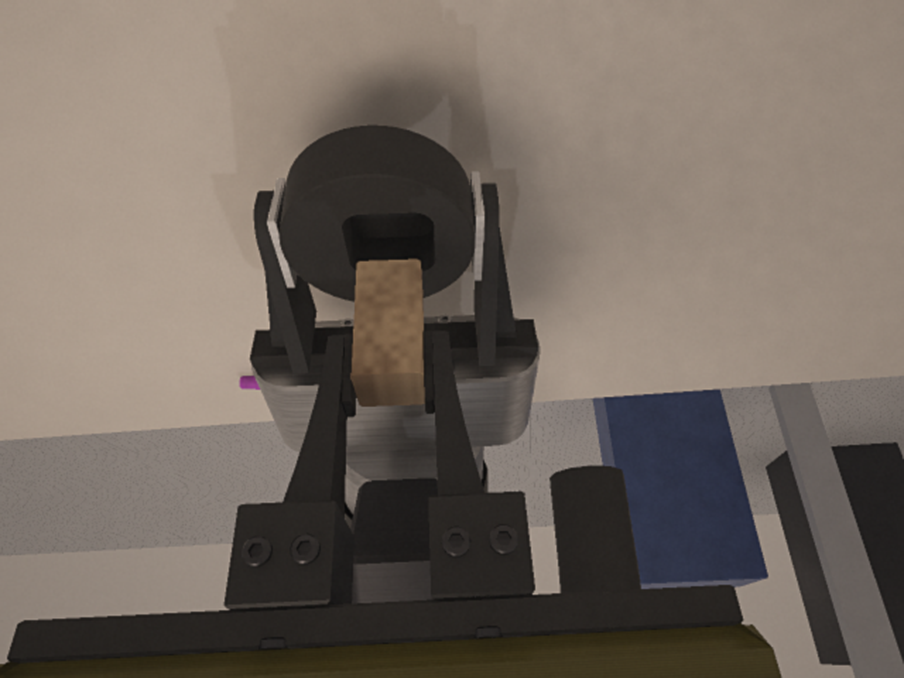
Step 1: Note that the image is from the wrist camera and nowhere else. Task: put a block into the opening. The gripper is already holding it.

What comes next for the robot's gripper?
It's lined up and straight, so guide it straight in.
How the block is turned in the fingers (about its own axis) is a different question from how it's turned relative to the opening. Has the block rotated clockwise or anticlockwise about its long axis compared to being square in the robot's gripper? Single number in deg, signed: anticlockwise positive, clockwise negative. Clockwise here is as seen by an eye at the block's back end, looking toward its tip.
0
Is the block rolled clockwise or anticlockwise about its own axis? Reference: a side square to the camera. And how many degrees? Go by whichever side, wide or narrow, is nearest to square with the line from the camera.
Anticlockwise, 5°
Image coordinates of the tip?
(391,279)
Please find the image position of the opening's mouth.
(390,245)
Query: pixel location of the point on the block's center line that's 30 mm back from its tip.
(390,388)
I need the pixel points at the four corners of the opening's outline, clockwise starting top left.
(338,215), (433,212), (435,271), (352,274)
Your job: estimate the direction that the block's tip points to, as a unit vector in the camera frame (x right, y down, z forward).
[-0.05, -0.85, 0.53]
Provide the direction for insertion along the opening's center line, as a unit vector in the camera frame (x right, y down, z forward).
[-0.05, -0.84, 0.53]
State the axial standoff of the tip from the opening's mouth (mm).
10 mm
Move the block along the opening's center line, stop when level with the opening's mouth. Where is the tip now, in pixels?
(391,247)
